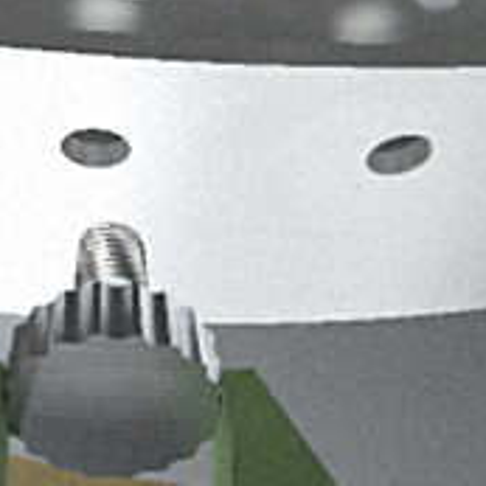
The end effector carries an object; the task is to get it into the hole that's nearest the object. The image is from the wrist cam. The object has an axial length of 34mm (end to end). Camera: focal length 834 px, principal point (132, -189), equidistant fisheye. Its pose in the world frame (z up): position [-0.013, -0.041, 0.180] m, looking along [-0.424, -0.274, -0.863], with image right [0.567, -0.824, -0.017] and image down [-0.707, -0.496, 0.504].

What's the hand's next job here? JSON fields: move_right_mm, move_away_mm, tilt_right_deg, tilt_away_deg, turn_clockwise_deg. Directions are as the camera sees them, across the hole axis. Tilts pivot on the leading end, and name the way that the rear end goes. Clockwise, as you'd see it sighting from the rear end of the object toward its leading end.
{"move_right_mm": -2.9, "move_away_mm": -0.6, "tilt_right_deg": -1, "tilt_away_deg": 26, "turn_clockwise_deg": 0}
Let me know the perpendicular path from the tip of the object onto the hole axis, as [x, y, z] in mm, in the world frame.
[-1.0, 2.8, 0.0]
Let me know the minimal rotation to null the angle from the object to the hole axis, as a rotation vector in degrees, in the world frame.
[12, -23, 0]
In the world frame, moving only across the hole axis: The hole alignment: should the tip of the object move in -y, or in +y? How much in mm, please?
+y, 2.8 mm
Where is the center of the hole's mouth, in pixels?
(95, 148)
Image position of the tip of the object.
(110, 246)
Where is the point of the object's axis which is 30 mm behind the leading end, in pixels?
(112, 387)
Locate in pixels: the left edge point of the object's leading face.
(76, 245)
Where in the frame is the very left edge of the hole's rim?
(58, 146)
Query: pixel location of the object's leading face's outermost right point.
(144, 247)
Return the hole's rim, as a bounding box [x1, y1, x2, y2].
[58, 126, 132, 169]
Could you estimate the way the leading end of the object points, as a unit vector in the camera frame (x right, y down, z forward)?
[-0.03, -0.07, 1.00]
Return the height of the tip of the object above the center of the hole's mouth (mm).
17.3 mm
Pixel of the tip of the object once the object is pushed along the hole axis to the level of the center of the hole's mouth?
(114, 152)
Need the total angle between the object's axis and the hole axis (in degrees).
26 degrees
